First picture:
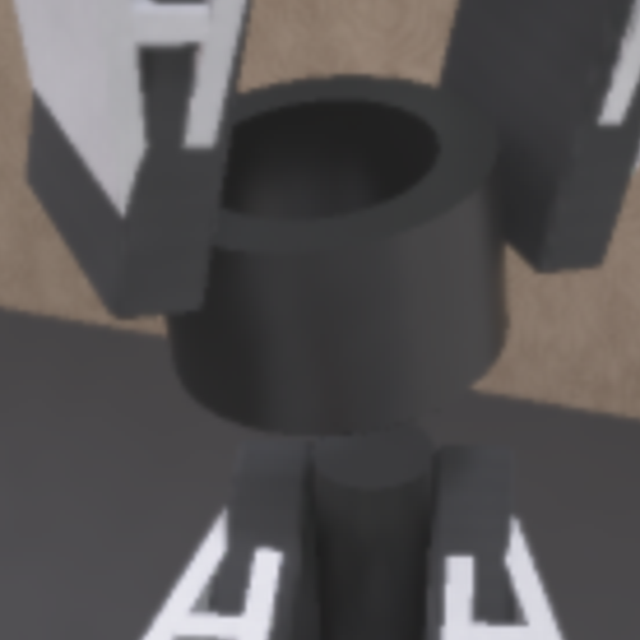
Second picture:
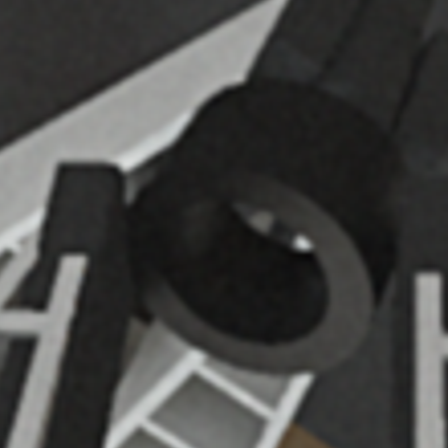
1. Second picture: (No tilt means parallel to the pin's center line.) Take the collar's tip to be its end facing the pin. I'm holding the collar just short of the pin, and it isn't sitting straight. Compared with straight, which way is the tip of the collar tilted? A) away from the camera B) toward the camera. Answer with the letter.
B
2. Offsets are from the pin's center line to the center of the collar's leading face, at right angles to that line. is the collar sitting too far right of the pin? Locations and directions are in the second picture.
no
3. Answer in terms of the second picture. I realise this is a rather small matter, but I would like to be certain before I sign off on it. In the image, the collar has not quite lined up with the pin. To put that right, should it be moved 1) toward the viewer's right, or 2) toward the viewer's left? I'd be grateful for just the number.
1
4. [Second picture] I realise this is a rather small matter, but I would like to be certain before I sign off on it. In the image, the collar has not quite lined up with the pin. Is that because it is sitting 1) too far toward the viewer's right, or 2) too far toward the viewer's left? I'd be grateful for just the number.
2
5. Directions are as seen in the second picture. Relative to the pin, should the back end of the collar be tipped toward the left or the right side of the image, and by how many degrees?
Toward the right side, 5 degrees
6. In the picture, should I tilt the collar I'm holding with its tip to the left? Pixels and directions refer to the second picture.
Yes
